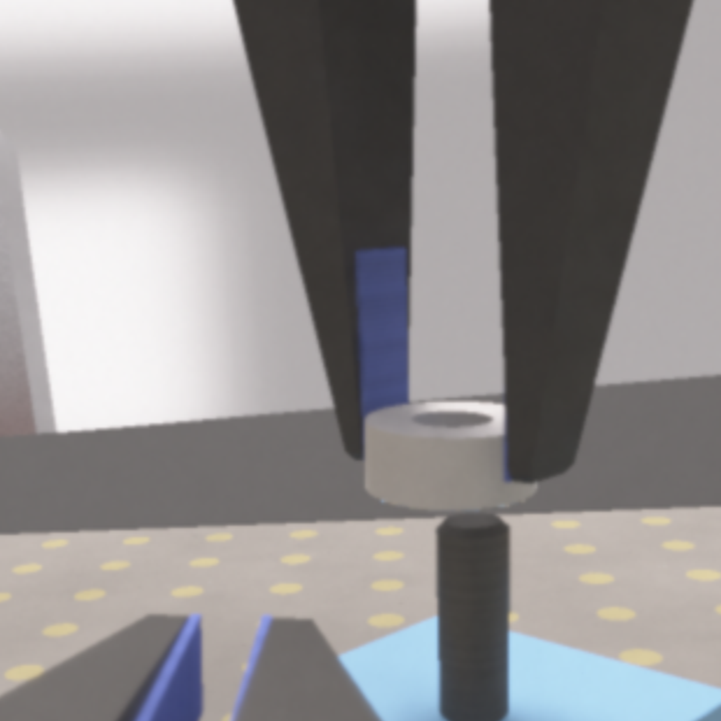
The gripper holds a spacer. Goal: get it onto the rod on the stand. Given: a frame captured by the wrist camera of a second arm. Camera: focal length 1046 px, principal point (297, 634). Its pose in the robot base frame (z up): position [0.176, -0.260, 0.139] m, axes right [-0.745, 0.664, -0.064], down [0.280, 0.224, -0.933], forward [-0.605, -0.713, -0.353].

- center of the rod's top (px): (472, 520)
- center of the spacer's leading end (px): (449, 487)
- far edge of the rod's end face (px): (472, 513)
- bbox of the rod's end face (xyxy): [443, 512, 501, 527]
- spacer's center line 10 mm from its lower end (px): (451, 438)
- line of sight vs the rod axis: 75.1°
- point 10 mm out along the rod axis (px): (472, 471)
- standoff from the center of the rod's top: 6.0 mm
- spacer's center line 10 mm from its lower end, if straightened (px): (449, 438)
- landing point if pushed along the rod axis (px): (450, 515)
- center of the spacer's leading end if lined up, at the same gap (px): (472, 491)
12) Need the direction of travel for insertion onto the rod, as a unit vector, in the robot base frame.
[0.00, 0.00, -1.00]
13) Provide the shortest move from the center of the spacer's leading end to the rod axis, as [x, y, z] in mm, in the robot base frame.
[0.3, 6.1, 0.0]
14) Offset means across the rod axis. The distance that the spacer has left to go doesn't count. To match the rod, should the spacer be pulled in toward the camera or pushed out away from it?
Pulled in
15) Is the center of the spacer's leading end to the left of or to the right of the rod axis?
left
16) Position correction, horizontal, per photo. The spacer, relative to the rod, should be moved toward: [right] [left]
Right
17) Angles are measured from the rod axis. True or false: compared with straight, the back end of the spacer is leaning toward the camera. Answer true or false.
true
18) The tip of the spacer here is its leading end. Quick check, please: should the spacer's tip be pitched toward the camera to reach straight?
Yes
